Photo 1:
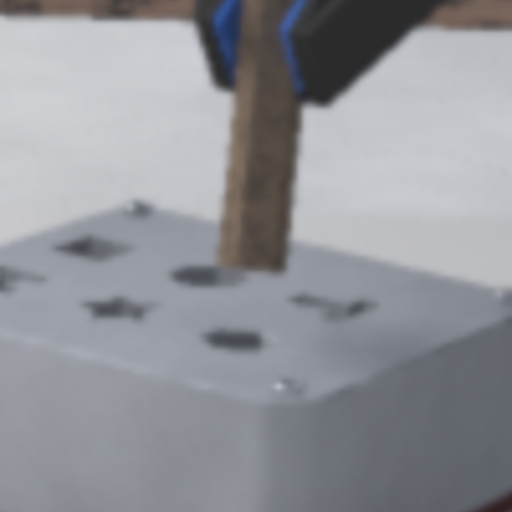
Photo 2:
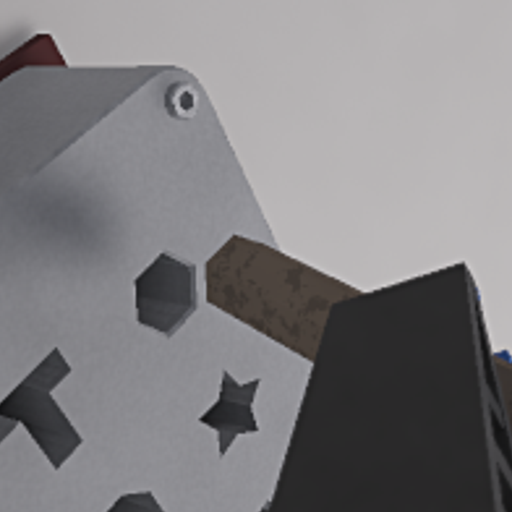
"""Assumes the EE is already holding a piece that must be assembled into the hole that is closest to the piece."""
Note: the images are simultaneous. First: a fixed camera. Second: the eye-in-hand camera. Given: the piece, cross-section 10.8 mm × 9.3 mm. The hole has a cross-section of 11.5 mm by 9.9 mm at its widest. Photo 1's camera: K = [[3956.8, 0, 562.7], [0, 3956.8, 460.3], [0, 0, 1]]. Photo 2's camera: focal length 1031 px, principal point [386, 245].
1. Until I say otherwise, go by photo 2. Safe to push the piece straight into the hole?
Not yet. Tilt the piece's tail end 12.8° up in the image and 5.6° away from the camera, pivoting on its tip. Turn it 8.8° clockwise, as seen from its tail end. Shift the piece 4.4 mm down in the image and 0.9 mm away from the camera. Then guide it straight in.
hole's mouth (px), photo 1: [240, 339]
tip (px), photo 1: [251, 269]
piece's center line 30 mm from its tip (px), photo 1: [271, 74]
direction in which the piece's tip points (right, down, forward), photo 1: [-0.11, 0.99, 0.10]
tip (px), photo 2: [235, 272]
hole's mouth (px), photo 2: [166, 294]
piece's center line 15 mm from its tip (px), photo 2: [310, 311]
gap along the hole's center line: 12.8 mm
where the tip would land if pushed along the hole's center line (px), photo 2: [167, 261]
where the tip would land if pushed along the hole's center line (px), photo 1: [248, 348]
